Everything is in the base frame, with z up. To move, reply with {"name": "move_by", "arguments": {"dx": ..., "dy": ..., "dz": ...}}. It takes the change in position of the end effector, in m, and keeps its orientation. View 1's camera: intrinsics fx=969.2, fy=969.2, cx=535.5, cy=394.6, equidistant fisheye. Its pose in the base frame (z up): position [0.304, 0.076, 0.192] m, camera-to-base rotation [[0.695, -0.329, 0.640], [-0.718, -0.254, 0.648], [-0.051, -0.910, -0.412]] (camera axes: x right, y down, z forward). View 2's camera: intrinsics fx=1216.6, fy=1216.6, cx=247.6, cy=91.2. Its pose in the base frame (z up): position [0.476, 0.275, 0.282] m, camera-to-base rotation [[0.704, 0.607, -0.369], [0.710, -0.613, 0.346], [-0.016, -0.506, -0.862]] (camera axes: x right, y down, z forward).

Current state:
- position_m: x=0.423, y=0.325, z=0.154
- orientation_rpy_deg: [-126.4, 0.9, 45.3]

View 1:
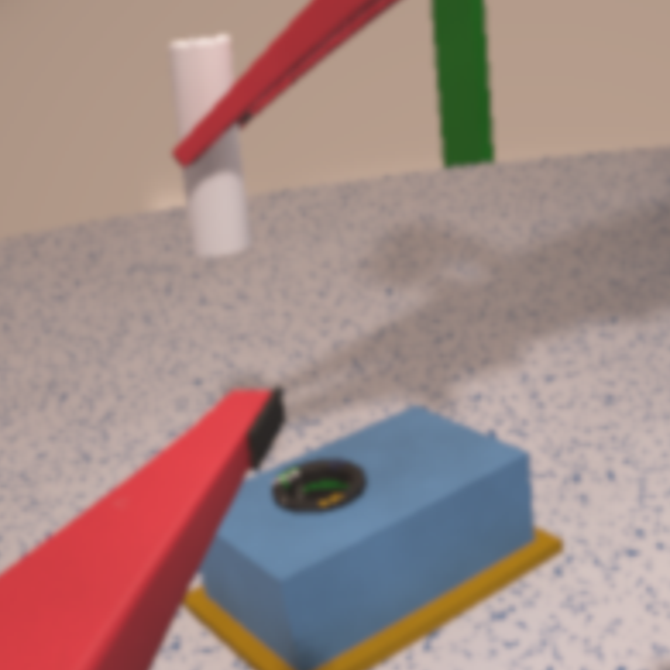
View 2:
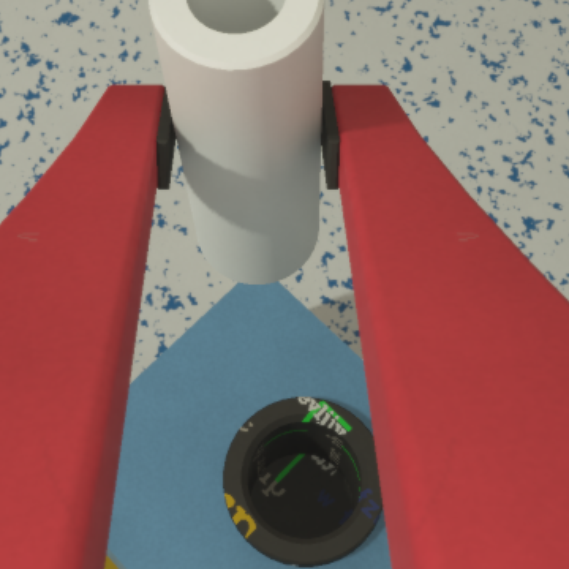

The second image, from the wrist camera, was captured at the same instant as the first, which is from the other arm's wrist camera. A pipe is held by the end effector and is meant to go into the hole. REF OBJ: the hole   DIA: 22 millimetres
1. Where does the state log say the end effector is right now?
x=0.423, y=0.325, z=0.154
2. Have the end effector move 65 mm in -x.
{"name": "move_by", "arguments": {"dx": -0.065, "dy": 0.000, "dz": 0.000}}
